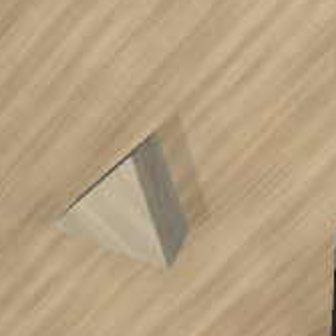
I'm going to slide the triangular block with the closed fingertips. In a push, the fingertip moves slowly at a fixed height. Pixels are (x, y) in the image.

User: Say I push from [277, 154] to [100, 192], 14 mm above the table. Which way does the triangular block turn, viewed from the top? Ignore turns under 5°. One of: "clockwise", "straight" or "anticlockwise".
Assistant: anticlockwise
